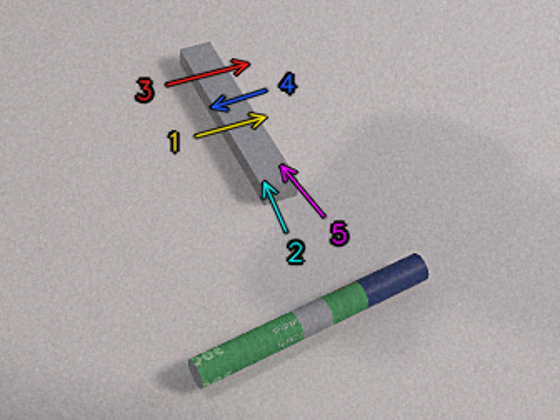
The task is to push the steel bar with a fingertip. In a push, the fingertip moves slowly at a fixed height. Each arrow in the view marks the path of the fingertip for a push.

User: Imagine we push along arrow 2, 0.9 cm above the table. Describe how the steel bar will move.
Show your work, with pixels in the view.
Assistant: The push goes from (286, 231) to (264, 183).
In the view, it goes mostly up.
The center of mass is at (234, 117).
The push's line passes through the center of mass.
Pushing up, through the center of mass, slides it with almost no turn.
Answer: It slides along with almost no turn.
